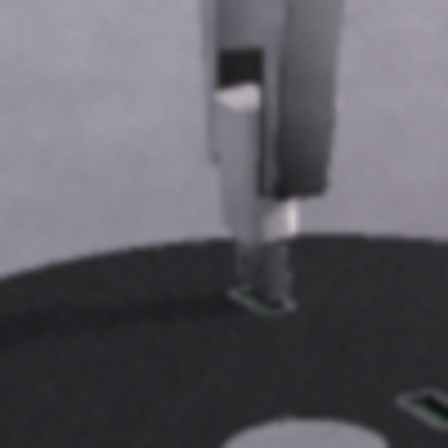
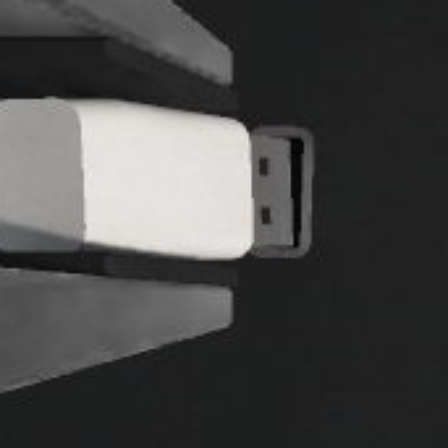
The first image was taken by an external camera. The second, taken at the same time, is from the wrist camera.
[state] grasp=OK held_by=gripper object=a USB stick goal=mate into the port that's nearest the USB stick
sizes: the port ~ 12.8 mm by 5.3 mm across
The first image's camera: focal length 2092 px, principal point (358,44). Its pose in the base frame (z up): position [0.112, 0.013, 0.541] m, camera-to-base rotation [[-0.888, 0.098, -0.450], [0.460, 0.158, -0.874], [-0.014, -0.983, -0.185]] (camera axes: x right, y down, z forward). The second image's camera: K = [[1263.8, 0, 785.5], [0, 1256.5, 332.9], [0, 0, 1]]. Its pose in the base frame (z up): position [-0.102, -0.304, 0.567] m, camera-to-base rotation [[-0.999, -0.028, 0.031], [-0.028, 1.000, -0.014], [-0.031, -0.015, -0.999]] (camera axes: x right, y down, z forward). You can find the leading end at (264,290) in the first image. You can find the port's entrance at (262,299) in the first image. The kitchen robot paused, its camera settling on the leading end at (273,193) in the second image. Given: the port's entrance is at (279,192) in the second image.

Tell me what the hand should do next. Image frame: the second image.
Tilt the USB stick's tail end 6.5° up in the image and 4.3° towards the camera, pivoting on its leading end. Then slide it straight in.

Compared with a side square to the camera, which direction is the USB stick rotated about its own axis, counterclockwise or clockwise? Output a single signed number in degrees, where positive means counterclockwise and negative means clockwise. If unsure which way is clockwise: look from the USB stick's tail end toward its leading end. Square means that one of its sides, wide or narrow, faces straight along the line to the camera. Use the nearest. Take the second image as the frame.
4.3

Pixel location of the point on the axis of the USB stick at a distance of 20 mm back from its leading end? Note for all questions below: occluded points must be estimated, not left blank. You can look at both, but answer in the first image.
(255,188)

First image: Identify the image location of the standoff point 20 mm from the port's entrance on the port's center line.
(260,193)

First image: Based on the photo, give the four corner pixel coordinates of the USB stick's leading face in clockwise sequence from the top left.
(238,282), (260,276), (290,298), (268,305)

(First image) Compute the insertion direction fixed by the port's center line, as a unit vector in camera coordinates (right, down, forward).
[0.01, 0.98, 0.19]

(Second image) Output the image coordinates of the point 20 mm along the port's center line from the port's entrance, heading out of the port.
(191,166)

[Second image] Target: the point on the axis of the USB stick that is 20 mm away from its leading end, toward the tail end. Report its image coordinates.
(163,185)

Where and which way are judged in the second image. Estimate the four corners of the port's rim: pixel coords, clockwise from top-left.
(258,136), (304,137), (300,248), (254,247)

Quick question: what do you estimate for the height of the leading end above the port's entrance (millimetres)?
2

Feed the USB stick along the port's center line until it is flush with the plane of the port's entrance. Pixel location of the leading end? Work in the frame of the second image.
(280,195)

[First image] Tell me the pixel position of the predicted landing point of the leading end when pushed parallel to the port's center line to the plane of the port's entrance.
(264,300)
